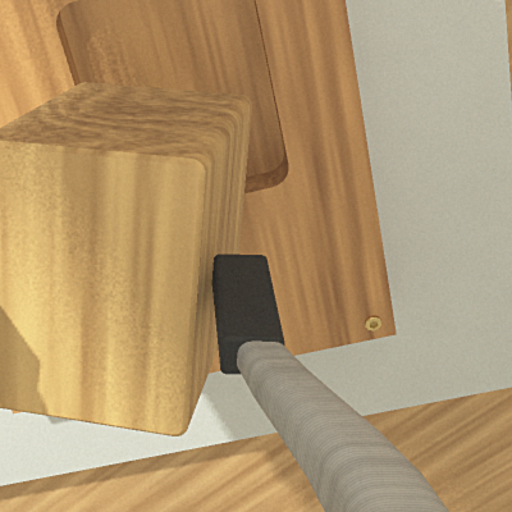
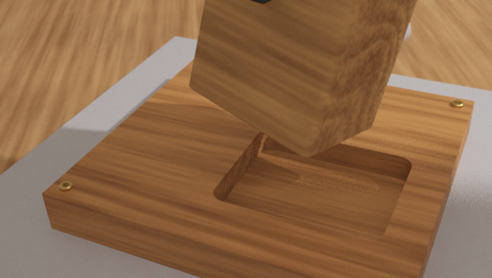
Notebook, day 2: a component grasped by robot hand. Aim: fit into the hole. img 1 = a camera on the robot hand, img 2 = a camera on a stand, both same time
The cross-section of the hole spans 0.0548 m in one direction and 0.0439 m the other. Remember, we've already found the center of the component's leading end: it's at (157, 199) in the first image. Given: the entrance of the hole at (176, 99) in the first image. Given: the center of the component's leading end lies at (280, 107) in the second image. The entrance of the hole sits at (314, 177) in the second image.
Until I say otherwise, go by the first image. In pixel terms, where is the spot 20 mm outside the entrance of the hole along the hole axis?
(178, 130)
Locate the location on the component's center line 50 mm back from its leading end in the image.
(95, 277)
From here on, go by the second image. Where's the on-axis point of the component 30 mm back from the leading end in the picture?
(304, 21)
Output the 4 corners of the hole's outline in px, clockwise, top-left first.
(264, 126), (414, 159), (379, 244), (207, 197)
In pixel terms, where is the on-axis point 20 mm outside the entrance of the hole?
(315, 126)
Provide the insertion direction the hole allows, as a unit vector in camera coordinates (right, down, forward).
[0.04, 0.83, 0.56]
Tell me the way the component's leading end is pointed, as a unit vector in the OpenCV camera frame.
[-0.21, 0.85, 0.49]
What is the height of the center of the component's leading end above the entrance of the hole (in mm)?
18.1 mm
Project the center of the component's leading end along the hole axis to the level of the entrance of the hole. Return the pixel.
(280, 153)
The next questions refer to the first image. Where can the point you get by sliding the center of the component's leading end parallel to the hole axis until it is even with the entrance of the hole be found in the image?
(157, 167)
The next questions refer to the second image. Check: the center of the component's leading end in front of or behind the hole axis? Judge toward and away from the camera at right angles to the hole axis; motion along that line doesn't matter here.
behind
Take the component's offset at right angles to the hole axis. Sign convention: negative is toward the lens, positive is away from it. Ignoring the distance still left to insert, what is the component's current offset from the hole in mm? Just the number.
13.6
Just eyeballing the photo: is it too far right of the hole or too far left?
It's too far left.
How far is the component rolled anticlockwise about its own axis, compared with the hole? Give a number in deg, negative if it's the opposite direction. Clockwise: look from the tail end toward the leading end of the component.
-16
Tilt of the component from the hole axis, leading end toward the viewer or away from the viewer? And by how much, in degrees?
toward, 5 degrees
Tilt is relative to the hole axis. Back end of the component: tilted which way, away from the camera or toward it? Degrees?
Away from the camera, 5°
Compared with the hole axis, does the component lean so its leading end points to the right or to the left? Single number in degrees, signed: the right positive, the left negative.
-14
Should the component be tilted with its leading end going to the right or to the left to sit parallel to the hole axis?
right
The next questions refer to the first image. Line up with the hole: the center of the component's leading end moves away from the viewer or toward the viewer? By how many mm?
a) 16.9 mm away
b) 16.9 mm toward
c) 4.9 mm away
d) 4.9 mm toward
b
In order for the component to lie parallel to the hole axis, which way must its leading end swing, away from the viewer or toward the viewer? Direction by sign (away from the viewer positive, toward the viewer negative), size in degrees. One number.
-9
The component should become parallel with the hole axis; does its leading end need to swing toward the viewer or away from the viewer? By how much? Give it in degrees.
toward, 9 degrees
